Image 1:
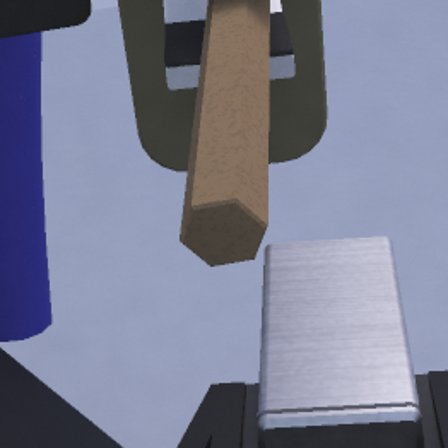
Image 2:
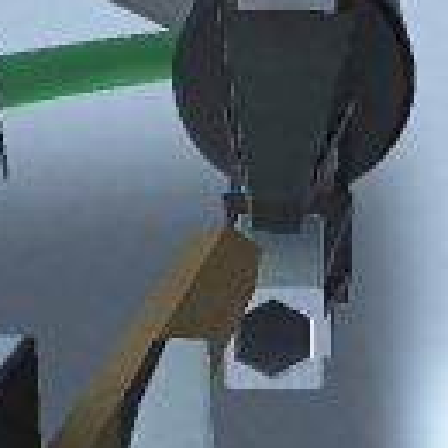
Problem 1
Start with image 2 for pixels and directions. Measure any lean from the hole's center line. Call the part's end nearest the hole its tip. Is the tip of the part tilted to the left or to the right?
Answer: The tip is tilted to the right.
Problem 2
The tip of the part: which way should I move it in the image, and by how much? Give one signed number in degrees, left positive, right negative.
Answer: 8°
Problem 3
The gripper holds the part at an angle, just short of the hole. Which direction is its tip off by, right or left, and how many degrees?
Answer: Right, 8 degrees
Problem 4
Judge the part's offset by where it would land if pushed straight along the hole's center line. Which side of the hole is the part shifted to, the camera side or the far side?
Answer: The camera side, 12.8 mm.
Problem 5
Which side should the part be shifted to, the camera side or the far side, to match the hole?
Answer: The far side, 12.8 mm.
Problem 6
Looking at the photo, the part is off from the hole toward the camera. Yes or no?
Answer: Yes
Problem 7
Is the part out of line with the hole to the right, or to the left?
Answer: left
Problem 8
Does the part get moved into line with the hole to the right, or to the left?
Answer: right
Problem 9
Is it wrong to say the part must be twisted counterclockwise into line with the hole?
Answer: No
